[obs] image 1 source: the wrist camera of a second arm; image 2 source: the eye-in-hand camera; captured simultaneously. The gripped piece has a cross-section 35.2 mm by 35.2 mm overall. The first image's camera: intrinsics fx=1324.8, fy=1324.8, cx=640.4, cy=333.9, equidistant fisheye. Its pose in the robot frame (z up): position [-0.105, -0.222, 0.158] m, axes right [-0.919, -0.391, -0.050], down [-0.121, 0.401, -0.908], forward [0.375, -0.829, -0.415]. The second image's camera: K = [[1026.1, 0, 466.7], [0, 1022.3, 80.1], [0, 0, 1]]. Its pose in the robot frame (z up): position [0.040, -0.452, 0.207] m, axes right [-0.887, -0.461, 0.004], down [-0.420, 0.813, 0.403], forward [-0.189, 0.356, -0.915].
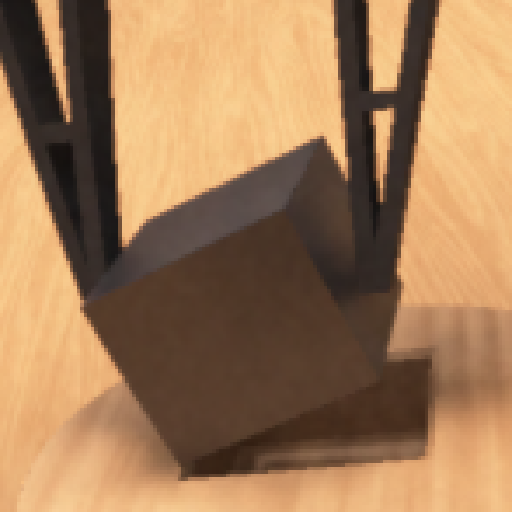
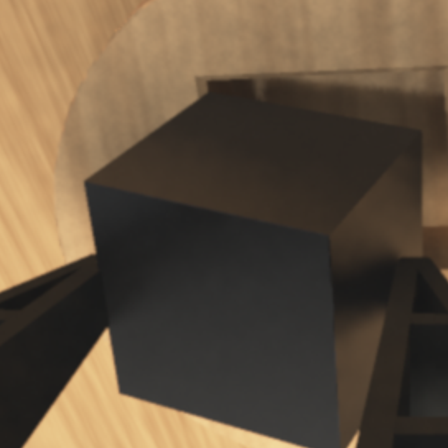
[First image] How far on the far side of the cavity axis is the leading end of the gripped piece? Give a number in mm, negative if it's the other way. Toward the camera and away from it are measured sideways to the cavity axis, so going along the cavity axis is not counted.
0

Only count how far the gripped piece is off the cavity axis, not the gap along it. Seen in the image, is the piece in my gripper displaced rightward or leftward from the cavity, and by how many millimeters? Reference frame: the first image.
Leftward, 2 mm

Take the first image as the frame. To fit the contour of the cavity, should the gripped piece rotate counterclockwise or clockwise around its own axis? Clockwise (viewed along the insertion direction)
Counterclockwise

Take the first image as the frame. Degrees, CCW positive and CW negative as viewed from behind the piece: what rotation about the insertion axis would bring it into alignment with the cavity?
3°

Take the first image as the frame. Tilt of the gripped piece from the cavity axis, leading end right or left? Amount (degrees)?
20 degrees right
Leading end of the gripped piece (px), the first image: (296, 371)
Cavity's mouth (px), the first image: (316, 408)
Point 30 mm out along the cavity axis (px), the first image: (287, 234)
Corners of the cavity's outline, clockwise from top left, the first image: (224, 370), (430, 350), (425, 454), (186, 475)
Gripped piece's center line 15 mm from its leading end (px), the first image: (250, 293)
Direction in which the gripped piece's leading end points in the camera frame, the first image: [0.39, 0.82, 0.42]
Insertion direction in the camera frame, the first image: [0.05, 0.91, 0.42]
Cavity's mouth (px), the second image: (335, 182)
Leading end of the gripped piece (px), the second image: (317, 211)
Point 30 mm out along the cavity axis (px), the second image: (309, 293)
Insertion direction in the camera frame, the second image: [0.00, -0.40, 0.92]
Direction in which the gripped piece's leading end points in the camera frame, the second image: [0.34, -0.39, 0.86]
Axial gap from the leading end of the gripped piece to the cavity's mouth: 7 mm
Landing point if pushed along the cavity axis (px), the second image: (323, 187)
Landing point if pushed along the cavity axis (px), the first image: (303, 412)

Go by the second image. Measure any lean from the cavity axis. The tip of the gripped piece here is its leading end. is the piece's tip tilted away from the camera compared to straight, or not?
no

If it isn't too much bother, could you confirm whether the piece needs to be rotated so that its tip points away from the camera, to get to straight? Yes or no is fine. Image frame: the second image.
Yes
